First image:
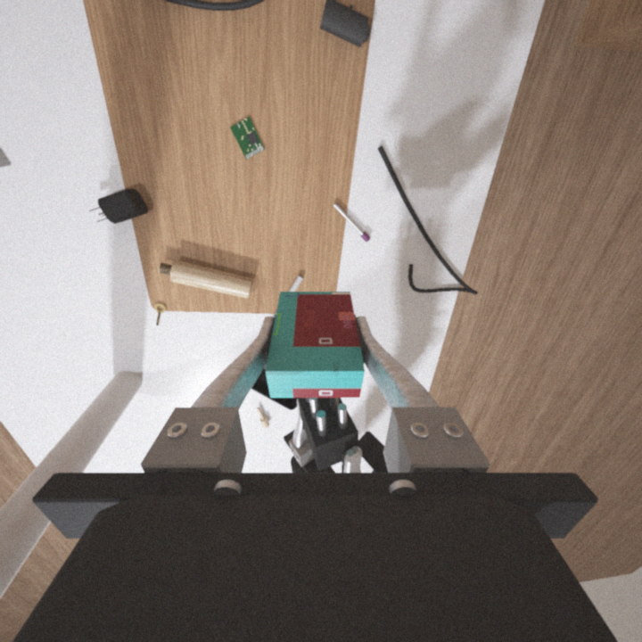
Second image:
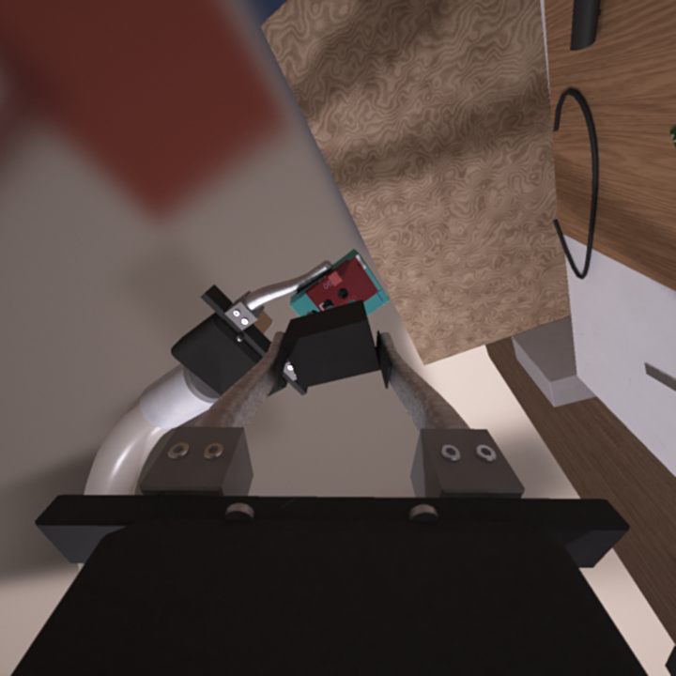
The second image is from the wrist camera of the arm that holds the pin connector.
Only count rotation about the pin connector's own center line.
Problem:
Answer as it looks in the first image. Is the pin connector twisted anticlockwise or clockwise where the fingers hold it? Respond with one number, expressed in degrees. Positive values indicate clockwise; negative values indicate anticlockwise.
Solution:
17
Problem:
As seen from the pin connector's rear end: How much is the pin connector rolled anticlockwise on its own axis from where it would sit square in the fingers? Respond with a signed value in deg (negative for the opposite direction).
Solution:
17
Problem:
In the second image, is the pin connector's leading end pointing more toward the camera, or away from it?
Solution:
Away
